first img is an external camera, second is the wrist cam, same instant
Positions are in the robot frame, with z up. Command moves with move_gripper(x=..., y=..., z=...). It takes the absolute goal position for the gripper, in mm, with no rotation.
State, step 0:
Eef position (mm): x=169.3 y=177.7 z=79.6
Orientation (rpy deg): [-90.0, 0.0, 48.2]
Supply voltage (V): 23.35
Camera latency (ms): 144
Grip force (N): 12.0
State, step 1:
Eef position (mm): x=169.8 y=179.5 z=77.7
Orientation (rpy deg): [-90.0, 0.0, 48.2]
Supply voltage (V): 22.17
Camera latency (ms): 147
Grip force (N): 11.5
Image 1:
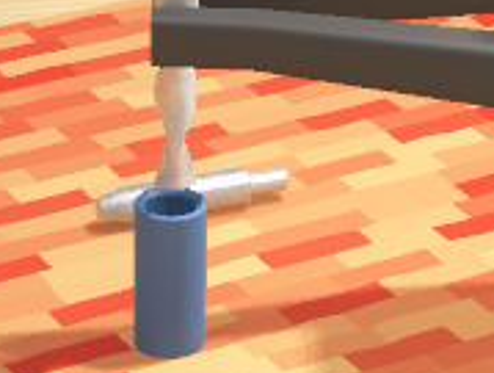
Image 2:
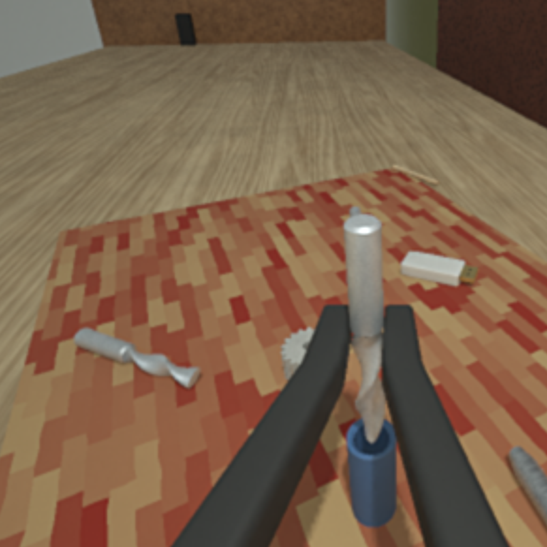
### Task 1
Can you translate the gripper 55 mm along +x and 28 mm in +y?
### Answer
move_gripper(x=224.8, y=207.5, z=77.7)
